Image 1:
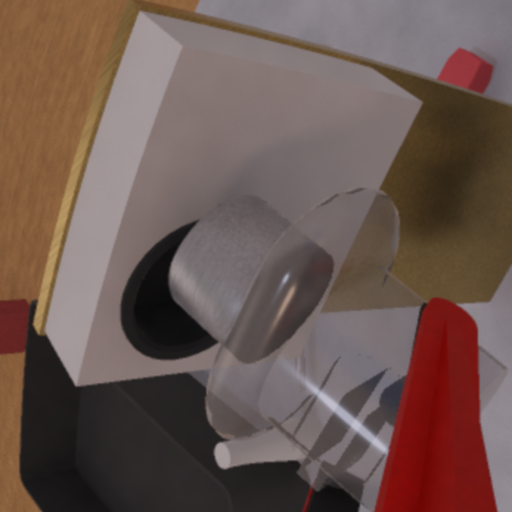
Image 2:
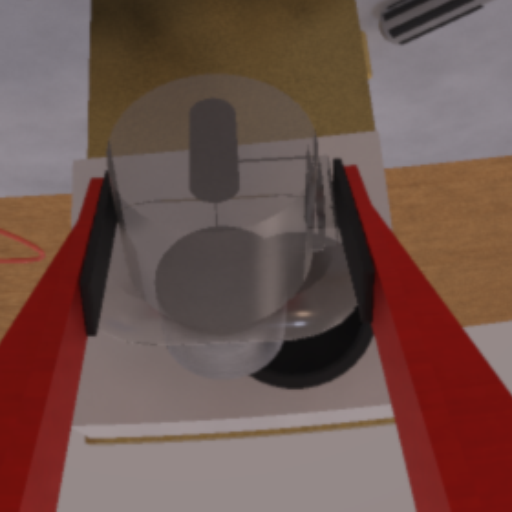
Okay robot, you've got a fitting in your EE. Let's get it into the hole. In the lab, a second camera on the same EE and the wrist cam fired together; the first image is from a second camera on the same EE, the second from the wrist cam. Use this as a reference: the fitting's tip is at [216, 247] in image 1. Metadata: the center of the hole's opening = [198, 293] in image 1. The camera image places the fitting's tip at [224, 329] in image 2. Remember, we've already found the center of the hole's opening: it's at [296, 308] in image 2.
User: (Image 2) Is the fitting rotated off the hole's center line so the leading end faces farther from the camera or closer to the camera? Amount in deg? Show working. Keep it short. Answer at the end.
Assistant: If it were straight, the fitting would be seen about 16° from end-on
It's seen about 31° from end-on
Its rear end leans 31 - 16 = 15° farther from the camera, so its leading end points closer to the camera
=> 15° closer
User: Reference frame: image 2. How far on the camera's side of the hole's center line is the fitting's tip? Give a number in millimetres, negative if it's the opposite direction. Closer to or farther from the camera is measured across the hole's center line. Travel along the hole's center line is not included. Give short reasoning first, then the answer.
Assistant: Image 2: leading end at [224, 329], hole at [296, 308]
Image 1: leading end at [216, 247], hole at [198, 293]
Let g be the gap along the axis, d the offset away from image 2's camera, and s the offset to the right in image 2
s ≈ -16.1 mm
In image 2 it looks -2.4 mm out along the axis: 0.27 g + 0.95 d + 0.14 s = -2.4
In image 1 it looks -4.5 mm out along the axis: 0.75 g + 0.41 d + 0.52 s = -4.5
Solving: g = 6.2 mm, d = -1.9 mm
=> +1.9
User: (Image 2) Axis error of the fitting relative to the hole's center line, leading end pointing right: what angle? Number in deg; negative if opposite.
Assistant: -8
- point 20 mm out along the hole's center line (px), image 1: [246, 351]
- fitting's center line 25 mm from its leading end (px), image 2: [219, 263]
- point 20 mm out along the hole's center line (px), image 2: [292, 281]
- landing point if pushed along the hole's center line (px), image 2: [227, 336]
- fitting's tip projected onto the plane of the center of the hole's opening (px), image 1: [201, 230]
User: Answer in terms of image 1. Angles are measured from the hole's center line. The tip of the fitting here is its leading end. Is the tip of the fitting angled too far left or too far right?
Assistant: Too far left
